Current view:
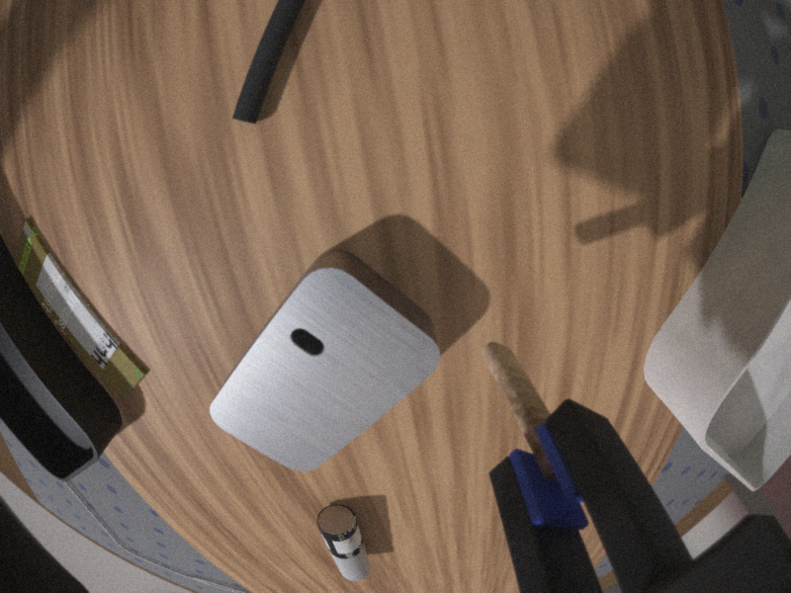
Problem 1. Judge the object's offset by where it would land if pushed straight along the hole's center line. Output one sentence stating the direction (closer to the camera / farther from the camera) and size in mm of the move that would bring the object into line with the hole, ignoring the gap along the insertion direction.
Move it 5.4 mm farther from the camera.
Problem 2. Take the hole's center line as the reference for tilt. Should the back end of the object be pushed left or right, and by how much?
Left, 7.9°
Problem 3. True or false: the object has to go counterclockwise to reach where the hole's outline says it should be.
False.
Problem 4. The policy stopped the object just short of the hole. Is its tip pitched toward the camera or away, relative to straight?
Its tip is pitched toward the camera.
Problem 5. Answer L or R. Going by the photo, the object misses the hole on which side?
R
